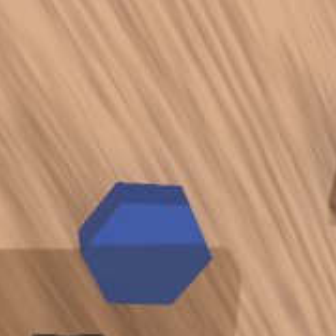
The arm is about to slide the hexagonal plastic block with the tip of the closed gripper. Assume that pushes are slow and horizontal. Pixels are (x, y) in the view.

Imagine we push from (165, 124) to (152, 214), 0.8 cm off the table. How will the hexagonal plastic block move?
It slides along with almost no turn.
